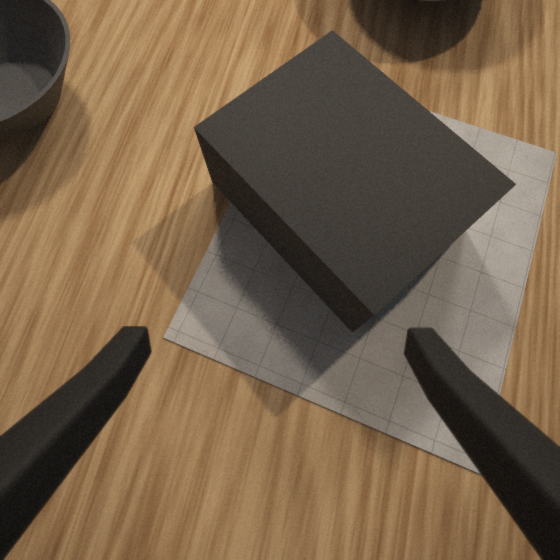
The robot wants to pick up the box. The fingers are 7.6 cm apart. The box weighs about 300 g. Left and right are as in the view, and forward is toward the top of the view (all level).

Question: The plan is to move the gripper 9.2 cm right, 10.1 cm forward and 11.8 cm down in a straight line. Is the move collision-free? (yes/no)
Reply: no
